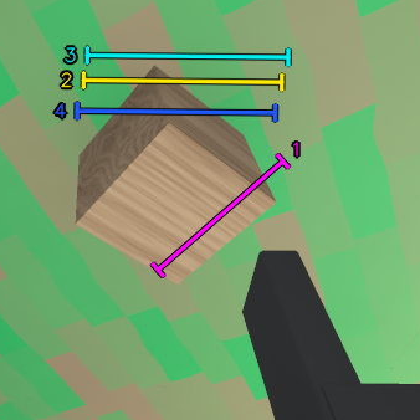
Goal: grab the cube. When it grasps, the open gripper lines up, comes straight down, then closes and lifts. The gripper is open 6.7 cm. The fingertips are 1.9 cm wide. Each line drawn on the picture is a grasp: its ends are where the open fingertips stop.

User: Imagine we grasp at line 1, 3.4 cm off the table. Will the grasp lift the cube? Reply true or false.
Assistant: true
